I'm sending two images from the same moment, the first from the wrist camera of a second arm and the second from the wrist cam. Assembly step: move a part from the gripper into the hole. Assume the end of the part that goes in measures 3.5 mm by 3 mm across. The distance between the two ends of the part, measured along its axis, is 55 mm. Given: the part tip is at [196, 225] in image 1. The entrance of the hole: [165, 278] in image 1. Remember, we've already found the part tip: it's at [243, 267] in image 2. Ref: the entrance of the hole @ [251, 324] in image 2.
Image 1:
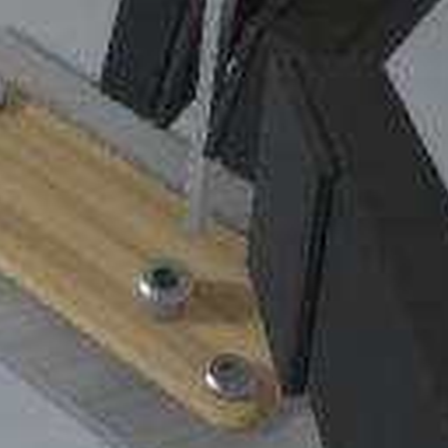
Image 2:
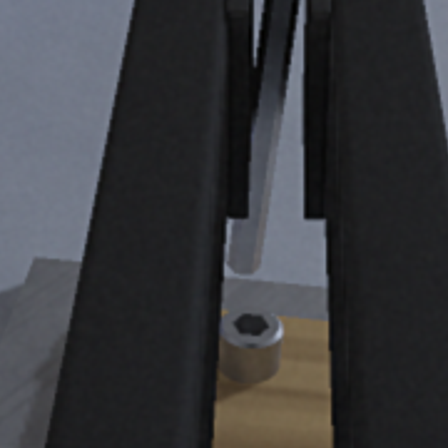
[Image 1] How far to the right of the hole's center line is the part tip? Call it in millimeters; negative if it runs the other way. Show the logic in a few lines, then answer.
Bottom at [196, 225], hole at [165, 278]
Gap along the axis ≈ 9.4 mm
Pushed straight in, it lands at [185, 270]
Its miss has a component of 16.9 px to the right
Scale that way ≈ 7.84 px/mm
Offset = 16.9 / 7.84 = 2.2 mm
So: 2.2
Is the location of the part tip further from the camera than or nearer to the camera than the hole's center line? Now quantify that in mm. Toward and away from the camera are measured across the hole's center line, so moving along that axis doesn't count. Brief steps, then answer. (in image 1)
Image 1: bottom at [196, 225], hole at [165, 278]
Image 2: bottom at [243, 267], hole at [251, 324]
Let g be the gap along the axis, d the offset away from image 1's camera, and s the offset to the right in image 1
s ≈ 2.1 mm
In image 1 it looks 7.2 mm out along the axis: 0.61 g + 0.8 d - 0.01 s = 7.2
In image 2 it looks 5.7 mm out along the axis: 0.78 g - 0.58 d - 0.24 s = 5.7
Solving: g = 9.4 mm, d = 1.9 mm
So: 1.9 mm further
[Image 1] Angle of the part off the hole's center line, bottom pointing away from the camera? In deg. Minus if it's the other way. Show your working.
If it were straight, the part would be seen about 39° from end-on
It's seen about 38° from end-on
Its top leans 39 - 38 = 1° nearer to the camera, so its bottom points further from the camera
So: 1
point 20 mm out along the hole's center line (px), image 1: [189, 178]
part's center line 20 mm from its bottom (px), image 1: [207, 120]
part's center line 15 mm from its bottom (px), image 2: [261, 140]
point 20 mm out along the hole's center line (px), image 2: [262, 168]
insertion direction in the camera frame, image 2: [-0.07, 0.90, 0.44]
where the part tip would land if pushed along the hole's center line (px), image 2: [238, 339]
